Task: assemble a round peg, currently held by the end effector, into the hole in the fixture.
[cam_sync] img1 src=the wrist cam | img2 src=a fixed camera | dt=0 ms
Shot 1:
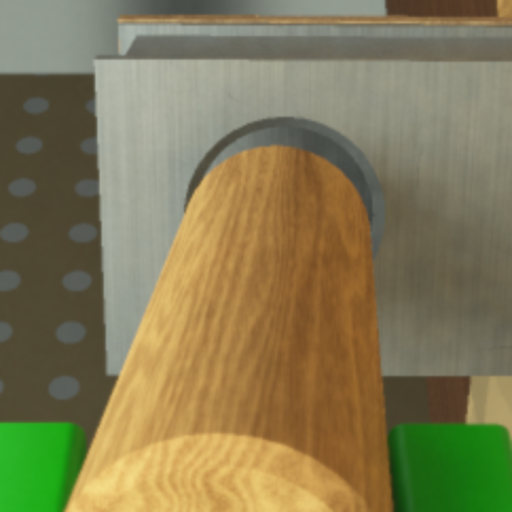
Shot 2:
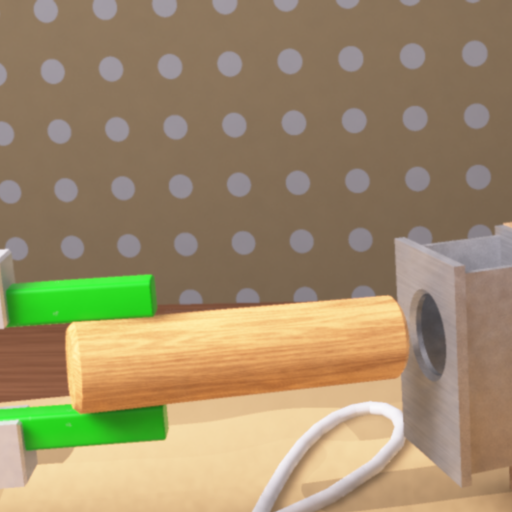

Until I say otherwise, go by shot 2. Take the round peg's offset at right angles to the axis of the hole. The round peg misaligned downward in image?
No
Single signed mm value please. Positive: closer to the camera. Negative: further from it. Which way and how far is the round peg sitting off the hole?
0.9
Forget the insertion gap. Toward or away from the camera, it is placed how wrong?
Too much toward the camera
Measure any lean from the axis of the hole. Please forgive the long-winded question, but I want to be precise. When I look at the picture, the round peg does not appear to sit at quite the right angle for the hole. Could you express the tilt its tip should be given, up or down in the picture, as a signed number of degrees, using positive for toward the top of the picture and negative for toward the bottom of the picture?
+3°
